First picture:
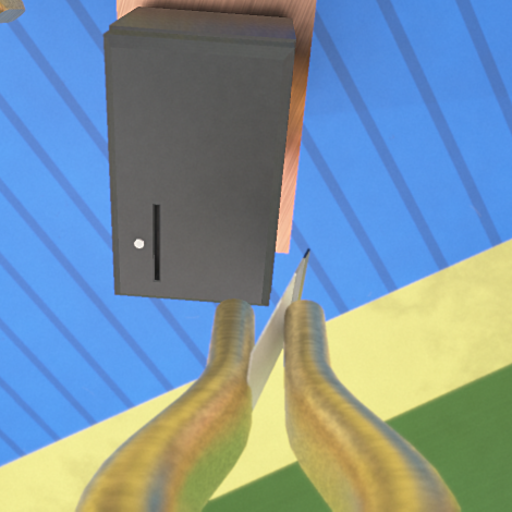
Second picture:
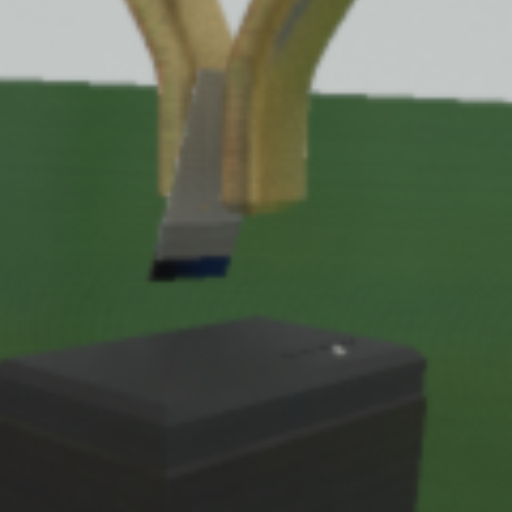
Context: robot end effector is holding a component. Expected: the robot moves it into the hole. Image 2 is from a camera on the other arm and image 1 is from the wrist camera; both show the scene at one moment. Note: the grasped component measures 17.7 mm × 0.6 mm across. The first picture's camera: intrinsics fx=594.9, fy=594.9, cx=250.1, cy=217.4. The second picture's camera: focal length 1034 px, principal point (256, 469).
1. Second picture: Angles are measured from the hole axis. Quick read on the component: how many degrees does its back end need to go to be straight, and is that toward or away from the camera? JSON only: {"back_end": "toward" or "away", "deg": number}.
{"back_end": "away", "deg": 11}
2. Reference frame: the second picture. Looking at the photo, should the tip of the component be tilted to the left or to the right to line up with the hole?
To the right.
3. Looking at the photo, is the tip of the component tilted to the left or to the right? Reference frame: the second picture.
To the left.
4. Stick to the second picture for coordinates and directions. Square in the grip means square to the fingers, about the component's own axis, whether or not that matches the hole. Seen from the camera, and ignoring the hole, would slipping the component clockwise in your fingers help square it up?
No
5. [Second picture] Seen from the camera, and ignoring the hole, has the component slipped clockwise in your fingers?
Yes
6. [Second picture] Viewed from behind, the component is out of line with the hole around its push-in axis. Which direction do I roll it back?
Counterclockwise
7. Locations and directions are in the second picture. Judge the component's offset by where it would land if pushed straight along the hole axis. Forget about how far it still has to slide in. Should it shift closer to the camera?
Yes
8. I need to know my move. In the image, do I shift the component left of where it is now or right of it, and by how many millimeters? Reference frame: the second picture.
Right of it, 21.2 mm
